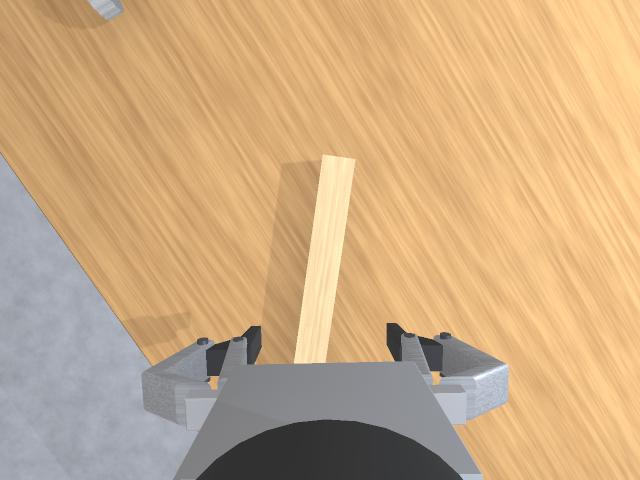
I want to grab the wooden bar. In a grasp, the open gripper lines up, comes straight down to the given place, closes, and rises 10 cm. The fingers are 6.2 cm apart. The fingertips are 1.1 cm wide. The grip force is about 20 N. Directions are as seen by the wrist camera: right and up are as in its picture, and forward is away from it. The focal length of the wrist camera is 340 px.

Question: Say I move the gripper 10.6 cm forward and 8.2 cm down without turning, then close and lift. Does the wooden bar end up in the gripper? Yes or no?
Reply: Yes
